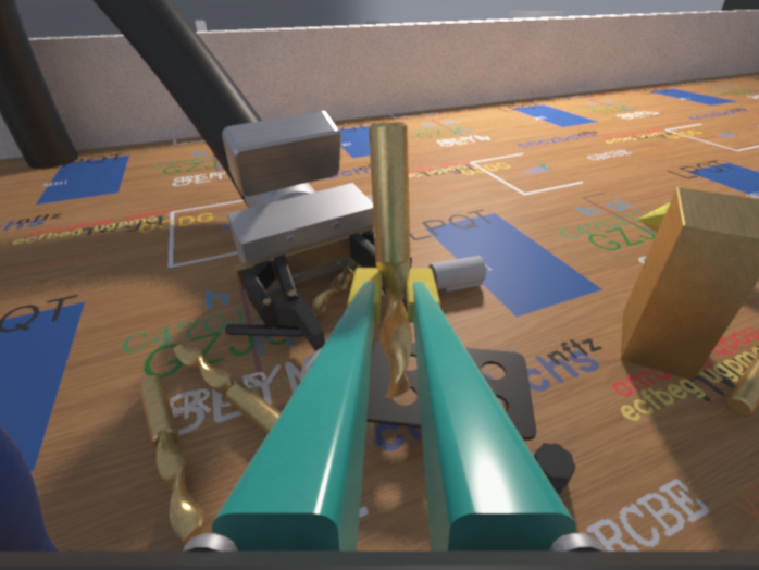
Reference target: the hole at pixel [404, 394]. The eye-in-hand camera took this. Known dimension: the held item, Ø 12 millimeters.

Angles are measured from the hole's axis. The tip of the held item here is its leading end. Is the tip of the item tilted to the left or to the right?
The tip is tilted to the right.

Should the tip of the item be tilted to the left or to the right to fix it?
The tip should be tilted to the left.

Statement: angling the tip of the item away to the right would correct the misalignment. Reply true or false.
false

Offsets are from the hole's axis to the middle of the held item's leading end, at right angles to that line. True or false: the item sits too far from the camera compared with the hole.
False

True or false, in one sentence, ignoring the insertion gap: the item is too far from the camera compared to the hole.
False, it is not too far from the camera.

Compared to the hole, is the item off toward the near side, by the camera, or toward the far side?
Toward the near side, 24 mm.

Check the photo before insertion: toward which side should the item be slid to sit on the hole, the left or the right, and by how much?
The right, 3 mm

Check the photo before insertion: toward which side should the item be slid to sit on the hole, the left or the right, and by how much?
The right, 3 mm

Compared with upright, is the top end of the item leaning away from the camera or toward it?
away

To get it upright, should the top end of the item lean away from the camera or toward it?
toward
